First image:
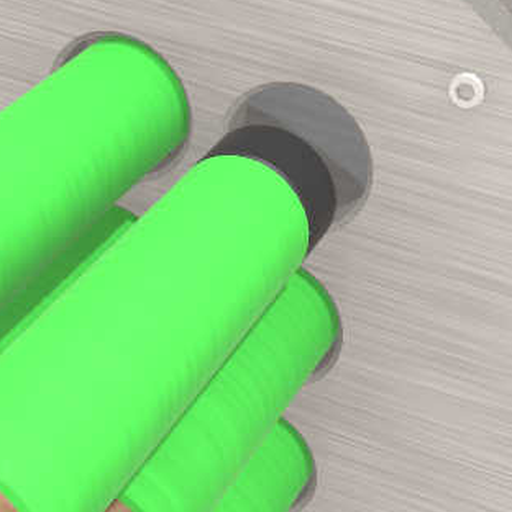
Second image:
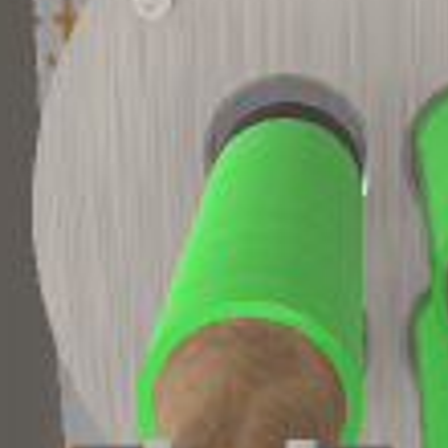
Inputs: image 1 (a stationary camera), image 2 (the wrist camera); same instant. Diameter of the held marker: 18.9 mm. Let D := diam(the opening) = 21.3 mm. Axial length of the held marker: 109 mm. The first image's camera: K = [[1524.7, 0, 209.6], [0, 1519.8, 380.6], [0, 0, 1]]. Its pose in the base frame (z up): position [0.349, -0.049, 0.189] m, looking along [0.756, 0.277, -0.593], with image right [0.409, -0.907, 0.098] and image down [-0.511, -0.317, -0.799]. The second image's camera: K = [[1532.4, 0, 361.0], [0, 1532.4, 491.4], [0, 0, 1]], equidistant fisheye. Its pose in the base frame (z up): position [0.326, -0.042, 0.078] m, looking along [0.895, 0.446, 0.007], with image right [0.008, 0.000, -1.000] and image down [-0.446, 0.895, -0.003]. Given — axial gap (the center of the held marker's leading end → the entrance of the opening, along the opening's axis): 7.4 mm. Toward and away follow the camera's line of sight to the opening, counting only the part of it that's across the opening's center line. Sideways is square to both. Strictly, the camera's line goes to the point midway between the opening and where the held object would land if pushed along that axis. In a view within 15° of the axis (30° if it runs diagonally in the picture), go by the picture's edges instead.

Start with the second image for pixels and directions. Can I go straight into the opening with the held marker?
Yes. It's lined up and straight, so guide it straight in.
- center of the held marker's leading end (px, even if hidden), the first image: [272, 187]
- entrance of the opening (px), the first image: [293, 161]
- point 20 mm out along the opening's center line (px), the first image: [235, 223]
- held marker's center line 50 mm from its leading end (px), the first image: [99, 378]
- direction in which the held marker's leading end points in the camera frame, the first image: [0.41, -0.52, 0.75]
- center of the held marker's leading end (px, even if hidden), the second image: [289, 170]
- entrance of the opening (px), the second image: [287, 157]
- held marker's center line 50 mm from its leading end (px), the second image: [267, 295]
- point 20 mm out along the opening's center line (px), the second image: [279, 196]
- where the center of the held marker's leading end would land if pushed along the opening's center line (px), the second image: [292, 157]
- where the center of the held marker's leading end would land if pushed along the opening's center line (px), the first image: [292, 165]
